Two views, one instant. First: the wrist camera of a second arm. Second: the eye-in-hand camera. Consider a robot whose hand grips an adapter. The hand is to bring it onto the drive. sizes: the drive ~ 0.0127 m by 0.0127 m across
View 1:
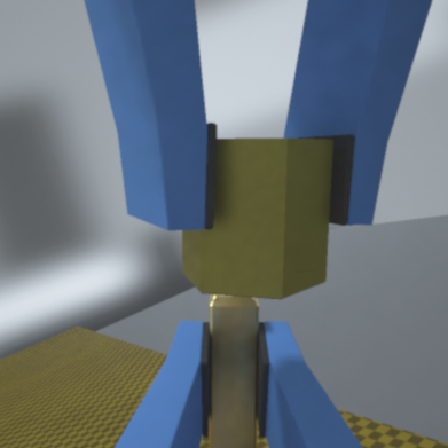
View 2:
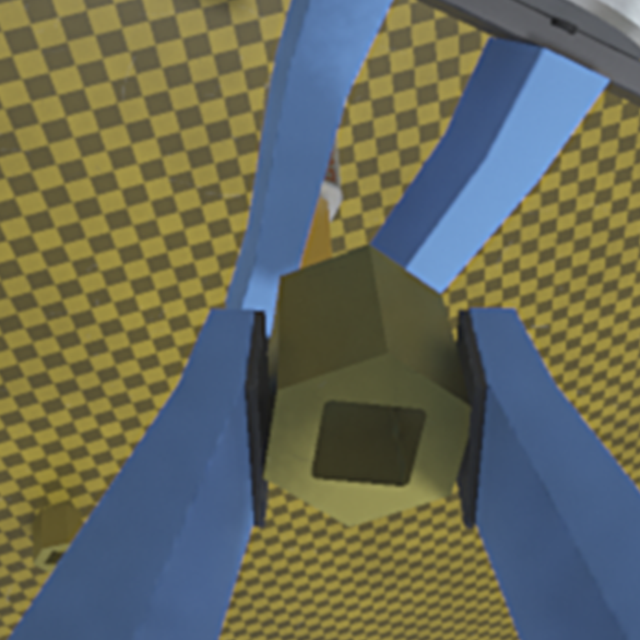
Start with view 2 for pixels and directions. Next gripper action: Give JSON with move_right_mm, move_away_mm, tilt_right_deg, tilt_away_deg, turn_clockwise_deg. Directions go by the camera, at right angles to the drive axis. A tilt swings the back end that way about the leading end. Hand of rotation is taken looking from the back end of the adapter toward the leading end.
{"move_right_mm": -10.3, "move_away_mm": 26.0, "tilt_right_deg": -1, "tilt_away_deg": 2, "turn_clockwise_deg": 17}
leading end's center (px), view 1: x=251, y=278
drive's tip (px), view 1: x=233, y=291
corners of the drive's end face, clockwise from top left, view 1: x=214, y=286, x=252, y=286, x=255, y=297, x=213, y=297
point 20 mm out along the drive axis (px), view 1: x=234, y=216
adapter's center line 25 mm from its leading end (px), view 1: x=253, y=149
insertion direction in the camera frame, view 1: [0.00, 0.99, 0.17]
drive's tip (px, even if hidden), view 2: x=294, y=406
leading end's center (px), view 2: x=353, y=323
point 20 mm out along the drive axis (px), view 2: x=293, y=493
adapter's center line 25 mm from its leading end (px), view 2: x=366, y=434
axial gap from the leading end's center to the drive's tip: 11 mm
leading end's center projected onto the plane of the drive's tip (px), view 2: x=350, y=284
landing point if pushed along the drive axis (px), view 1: x=250, y=328
